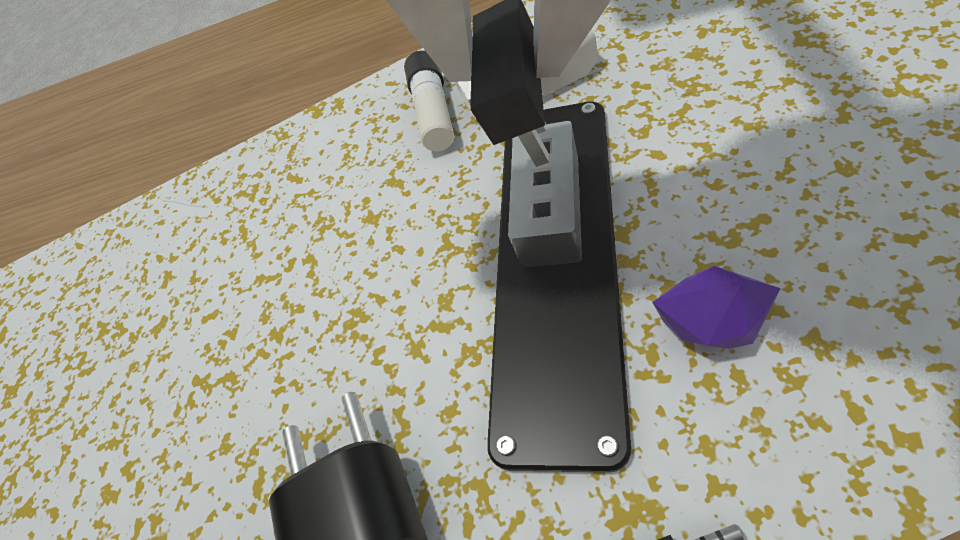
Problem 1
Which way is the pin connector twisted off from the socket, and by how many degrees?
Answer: Counterclockwise, 5°

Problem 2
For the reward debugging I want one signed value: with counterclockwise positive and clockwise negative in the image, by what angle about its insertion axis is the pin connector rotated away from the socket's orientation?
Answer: 5°

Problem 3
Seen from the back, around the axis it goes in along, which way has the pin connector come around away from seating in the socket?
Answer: Counterclockwise

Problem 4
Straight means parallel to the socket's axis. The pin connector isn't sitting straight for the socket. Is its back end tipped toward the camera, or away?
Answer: Away

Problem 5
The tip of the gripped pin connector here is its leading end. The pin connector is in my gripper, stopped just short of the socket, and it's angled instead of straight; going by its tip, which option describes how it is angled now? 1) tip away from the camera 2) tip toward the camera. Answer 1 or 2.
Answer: 2

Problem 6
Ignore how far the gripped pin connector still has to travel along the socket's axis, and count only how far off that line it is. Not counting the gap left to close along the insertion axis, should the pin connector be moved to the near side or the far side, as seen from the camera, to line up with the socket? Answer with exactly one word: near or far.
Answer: near

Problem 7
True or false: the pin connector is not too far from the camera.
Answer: False

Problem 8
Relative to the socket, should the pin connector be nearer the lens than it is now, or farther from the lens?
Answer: Nearer

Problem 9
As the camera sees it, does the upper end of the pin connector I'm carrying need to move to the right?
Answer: Yes

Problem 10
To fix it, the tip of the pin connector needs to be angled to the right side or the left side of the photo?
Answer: It needs to be angled to the left side.

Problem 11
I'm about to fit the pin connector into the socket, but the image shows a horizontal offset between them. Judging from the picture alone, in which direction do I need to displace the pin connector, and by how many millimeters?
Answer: Left, 3.1 mm.
